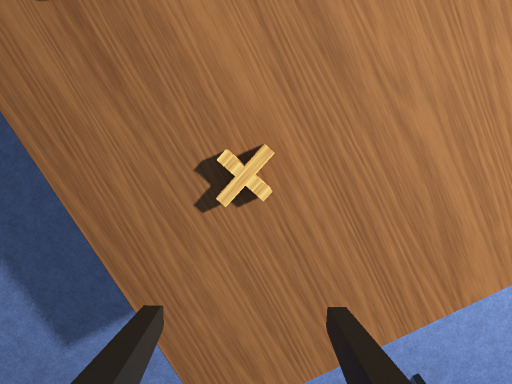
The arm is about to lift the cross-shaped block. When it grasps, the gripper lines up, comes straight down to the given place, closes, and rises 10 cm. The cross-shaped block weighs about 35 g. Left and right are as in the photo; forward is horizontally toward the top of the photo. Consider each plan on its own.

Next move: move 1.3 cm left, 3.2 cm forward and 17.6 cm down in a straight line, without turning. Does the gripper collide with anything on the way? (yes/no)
no

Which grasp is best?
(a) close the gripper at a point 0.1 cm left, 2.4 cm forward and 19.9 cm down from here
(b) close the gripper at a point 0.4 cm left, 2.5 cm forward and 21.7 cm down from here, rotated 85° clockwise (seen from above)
(b)

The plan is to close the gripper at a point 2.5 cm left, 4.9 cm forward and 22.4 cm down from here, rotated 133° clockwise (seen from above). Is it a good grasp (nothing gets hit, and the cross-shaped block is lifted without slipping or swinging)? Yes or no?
Yes
